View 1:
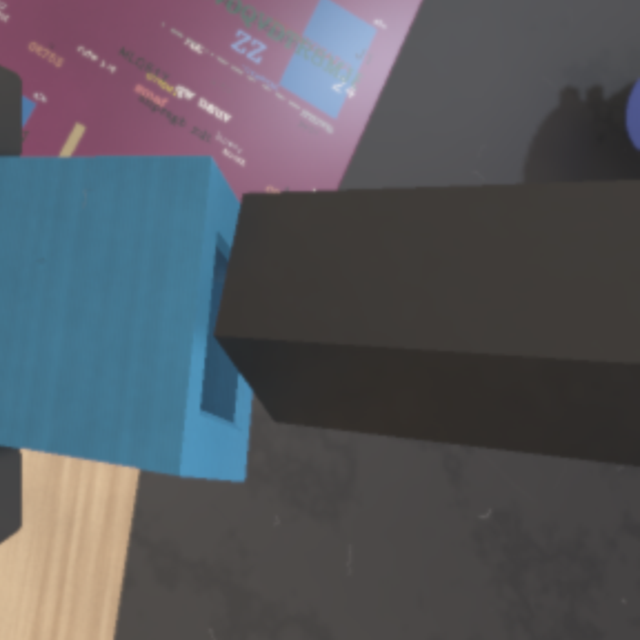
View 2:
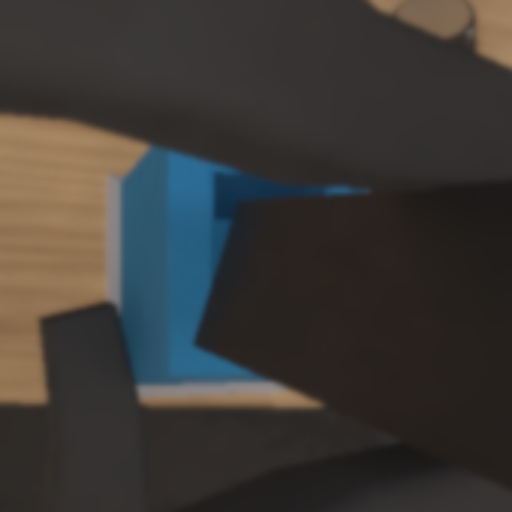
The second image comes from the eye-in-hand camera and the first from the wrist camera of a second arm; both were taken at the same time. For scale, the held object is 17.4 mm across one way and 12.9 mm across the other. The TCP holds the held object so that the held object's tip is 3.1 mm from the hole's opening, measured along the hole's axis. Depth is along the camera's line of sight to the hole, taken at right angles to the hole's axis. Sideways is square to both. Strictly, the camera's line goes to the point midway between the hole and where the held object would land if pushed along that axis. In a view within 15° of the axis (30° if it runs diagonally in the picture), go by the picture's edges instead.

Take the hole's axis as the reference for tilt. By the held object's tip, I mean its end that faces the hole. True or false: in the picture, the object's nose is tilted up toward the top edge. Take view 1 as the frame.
False

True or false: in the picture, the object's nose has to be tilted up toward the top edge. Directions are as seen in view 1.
True

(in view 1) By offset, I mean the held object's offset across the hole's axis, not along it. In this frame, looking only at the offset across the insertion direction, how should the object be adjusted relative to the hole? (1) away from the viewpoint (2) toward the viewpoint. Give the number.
1

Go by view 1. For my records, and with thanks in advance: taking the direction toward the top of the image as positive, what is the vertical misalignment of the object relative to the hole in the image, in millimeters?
+2.5 mm

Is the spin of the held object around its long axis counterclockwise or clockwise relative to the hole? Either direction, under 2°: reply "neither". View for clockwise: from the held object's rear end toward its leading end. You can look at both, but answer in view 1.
clockwise

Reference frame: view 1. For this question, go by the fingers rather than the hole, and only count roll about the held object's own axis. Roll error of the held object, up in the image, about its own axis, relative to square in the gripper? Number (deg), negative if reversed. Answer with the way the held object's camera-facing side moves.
17

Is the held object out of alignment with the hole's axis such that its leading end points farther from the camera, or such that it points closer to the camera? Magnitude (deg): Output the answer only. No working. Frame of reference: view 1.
9° farther

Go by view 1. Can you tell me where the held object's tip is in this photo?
(259, 312)

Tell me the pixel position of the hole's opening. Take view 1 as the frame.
(230, 339)

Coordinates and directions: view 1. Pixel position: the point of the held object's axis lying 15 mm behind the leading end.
(463, 322)

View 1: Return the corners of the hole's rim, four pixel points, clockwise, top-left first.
(218, 238), (252, 283), (240, 424), (201, 408)

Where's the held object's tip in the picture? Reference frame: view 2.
(267, 288)

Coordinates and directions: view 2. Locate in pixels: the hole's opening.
(273, 248)

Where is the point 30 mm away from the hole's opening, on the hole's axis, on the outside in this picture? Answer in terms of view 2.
(356, 206)

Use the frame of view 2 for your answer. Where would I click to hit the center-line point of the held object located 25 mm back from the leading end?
(333, 300)

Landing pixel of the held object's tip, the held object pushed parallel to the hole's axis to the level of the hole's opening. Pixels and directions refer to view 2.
(260, 291)

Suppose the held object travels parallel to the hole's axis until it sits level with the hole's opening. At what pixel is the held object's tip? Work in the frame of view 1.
(221, 309)

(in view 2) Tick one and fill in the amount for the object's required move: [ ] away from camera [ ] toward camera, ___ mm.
Away from camera, 3.7 mm
